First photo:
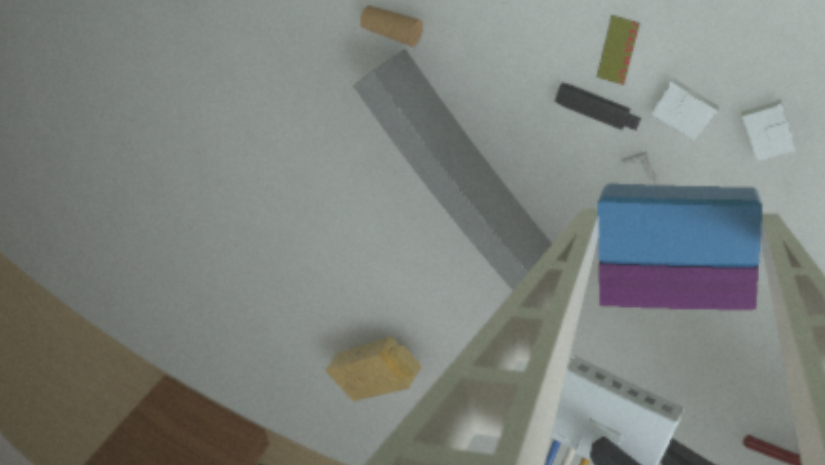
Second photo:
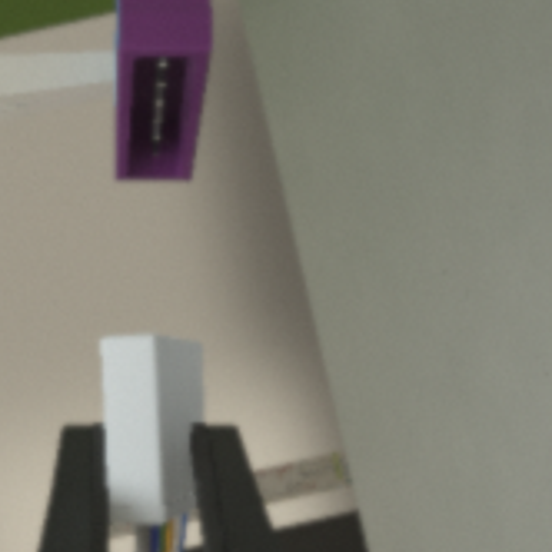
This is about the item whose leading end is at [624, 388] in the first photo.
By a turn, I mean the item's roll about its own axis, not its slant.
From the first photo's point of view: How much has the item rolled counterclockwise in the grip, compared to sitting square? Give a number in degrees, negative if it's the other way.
-16

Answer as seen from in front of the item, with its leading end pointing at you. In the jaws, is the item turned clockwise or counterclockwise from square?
clockwise

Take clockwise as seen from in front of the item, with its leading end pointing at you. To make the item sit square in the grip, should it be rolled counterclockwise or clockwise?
counterclockwise
